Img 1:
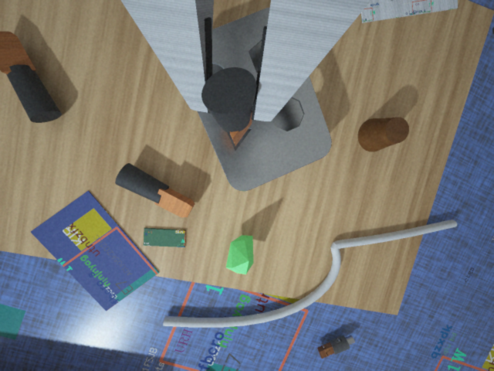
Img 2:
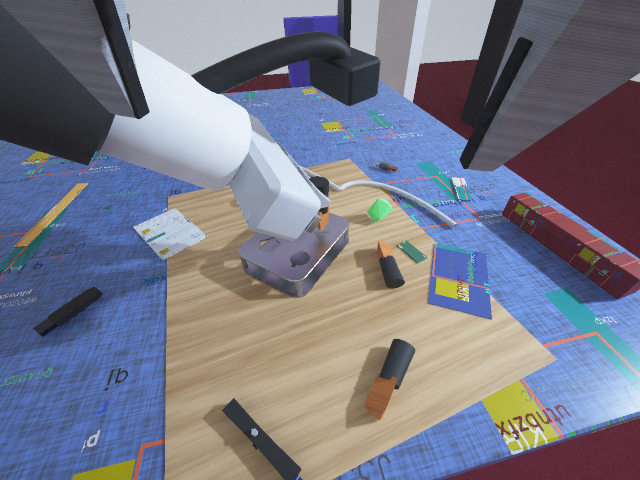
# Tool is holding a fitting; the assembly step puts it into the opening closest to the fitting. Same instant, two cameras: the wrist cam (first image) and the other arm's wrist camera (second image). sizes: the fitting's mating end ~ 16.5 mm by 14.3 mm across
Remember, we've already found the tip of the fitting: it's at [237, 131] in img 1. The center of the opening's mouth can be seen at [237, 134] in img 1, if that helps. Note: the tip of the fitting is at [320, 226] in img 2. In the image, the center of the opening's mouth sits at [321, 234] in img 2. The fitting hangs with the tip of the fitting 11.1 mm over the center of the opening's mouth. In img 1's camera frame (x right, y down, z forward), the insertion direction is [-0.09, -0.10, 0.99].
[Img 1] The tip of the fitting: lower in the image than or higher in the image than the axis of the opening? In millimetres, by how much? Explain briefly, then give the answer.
Tip at [237, 131], opening at [237, 134]
Gap along the axis ≈ 11.1 mm
Pushed straight in, it lands at [236, 134]
Its miss has a component of 0.1 px up in the image
Scale that way ≈ 1.5 px/mm
Offset = 0.1 / 1.5 = 0.1 mm
Answer: higher, 0.1 mm

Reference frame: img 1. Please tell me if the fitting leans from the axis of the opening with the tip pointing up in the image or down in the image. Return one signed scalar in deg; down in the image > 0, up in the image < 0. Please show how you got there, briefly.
Tip at [237, 131]
50 mm back along its center line: [230, 98]
If it were straight, that would be at [243, 107]
The difference has a component of 8.6 px up in the image
At about 2.9 px/mm, that's 8.6 / 2.9 = 3.0 mm
Its back end leans asin(3.0 / 50) = 3° that way, so its tip points down in the image
Answer: 3

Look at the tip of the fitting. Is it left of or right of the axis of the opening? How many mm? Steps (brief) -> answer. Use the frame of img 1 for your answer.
Tip at [237, 131], opening at [237, 134]
Gap along the axis ≈ 11.1 mm
Pushed straight in, it lands at [236, 134]
Its miss has a component of 0.2 px left
Scale that way ≈ 1.47 px/mm
Offset = 0.2 / 1.47 = 0.1 mm
Answer: left, 0.1 mm

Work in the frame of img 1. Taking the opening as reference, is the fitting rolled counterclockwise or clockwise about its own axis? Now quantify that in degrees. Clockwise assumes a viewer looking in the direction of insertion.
0°

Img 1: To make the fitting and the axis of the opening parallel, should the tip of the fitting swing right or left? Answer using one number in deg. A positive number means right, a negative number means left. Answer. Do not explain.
-5

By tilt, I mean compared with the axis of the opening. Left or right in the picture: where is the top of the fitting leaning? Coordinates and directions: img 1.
Left

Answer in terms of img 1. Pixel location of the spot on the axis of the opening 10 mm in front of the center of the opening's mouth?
[237, 132]

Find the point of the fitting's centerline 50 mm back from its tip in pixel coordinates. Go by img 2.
[319, 187]

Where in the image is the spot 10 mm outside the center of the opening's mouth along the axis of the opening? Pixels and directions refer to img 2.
[320, 227]

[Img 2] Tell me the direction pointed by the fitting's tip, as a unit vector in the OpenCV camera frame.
[0.01, 0.65, 0.76]

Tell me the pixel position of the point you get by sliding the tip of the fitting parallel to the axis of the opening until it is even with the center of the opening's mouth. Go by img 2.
[321, 235]

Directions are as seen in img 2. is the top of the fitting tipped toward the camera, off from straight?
yes

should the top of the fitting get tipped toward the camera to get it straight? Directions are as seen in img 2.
no
